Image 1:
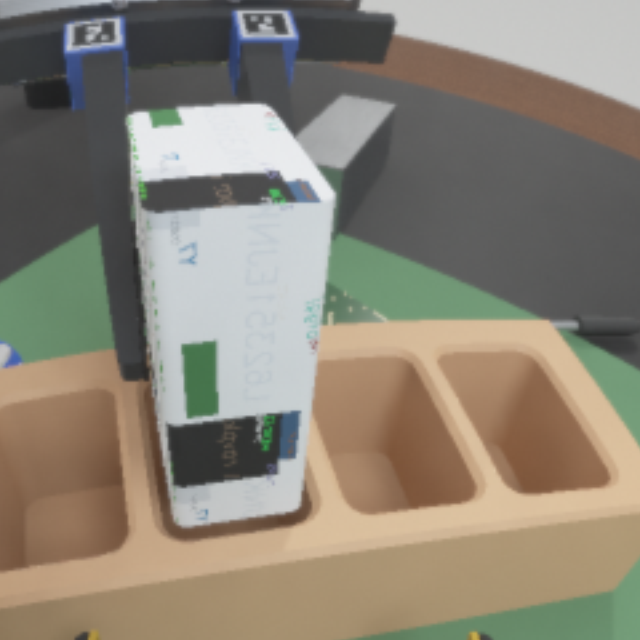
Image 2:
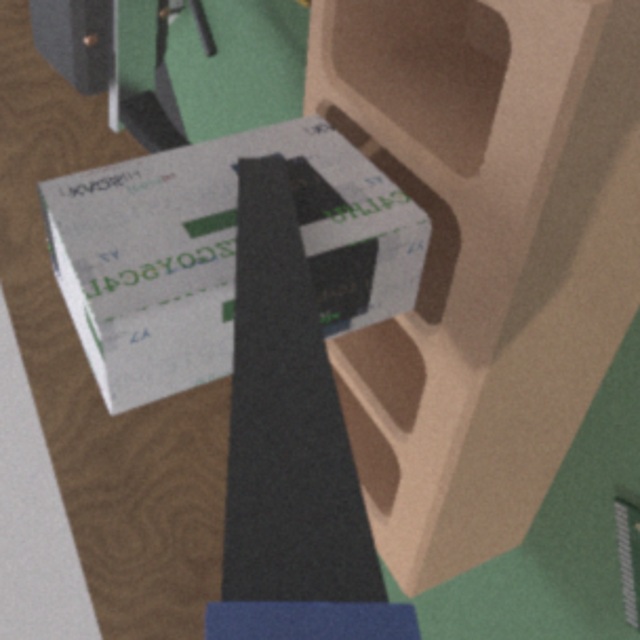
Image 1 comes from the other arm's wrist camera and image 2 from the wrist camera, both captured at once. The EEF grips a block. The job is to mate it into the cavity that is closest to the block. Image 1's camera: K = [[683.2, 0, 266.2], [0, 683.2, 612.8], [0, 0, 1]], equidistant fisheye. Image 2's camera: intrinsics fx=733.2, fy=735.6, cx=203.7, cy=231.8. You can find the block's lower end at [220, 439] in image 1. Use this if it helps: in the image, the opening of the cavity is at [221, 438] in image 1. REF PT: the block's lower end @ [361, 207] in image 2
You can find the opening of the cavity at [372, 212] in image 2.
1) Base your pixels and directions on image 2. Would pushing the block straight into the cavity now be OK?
Yes. It's lined up and straight, so slide it straight in.
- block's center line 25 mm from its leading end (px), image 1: [219, 361]
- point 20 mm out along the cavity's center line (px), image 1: [220, 378]
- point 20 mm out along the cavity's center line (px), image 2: [304, 232]
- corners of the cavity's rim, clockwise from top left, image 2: [320, 98], [460, 222], [431, 338], [311, 205]
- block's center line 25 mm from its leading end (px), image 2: [274, 233]
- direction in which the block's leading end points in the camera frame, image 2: [0.92, -0.26, 0.29]
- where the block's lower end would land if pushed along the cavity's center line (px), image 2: [368, 205]
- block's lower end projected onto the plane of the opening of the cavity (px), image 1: [220, 444]

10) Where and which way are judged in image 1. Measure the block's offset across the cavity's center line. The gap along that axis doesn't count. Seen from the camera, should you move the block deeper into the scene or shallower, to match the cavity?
Deeper
